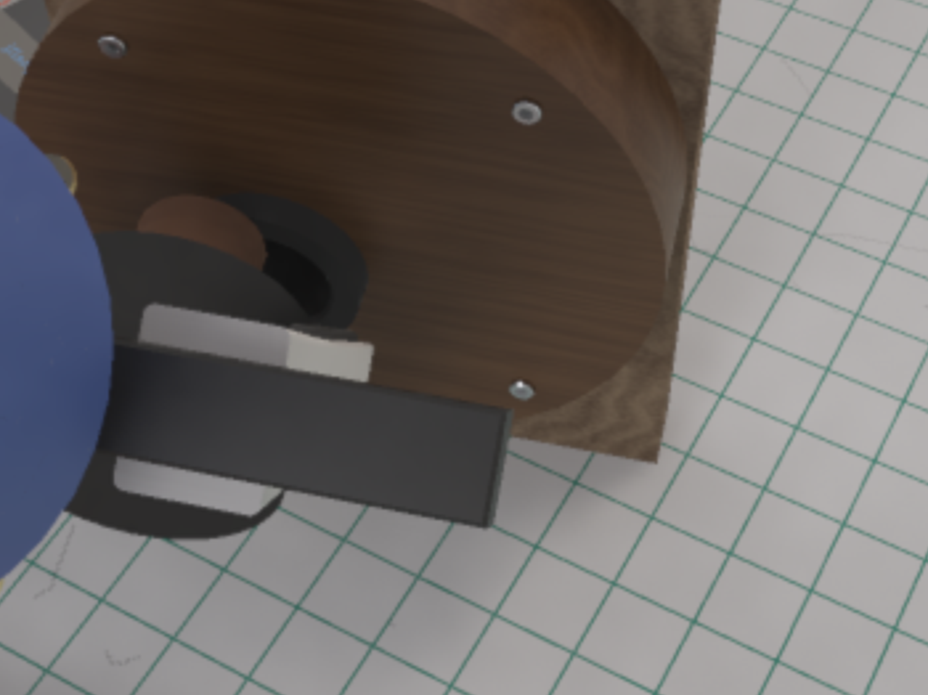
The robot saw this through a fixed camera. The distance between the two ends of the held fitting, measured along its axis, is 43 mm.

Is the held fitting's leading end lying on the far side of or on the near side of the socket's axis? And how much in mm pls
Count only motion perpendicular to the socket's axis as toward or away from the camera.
near side, 6 mm
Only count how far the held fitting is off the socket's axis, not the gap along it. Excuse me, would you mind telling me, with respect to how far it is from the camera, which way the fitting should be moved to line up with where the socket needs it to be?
Farther from the camera
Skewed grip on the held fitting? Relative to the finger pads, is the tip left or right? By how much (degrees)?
left, 5°
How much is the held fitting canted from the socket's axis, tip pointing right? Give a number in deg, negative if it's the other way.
-4
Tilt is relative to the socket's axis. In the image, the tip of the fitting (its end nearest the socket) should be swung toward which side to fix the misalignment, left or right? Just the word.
right
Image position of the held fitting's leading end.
[203, 236]
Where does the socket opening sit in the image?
[267, 282]
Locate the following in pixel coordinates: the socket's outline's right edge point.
[326, 306]
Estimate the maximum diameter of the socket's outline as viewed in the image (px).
128 px
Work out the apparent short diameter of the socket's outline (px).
74 px
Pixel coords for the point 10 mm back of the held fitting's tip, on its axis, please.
[188, 283]
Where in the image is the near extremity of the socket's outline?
[283, 247]
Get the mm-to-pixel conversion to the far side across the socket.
3.5
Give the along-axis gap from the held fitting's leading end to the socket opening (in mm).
1 mm
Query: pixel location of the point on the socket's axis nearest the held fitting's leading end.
[265, 287]
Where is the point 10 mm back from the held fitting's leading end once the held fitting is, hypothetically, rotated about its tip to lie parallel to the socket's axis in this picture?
[183, 282]
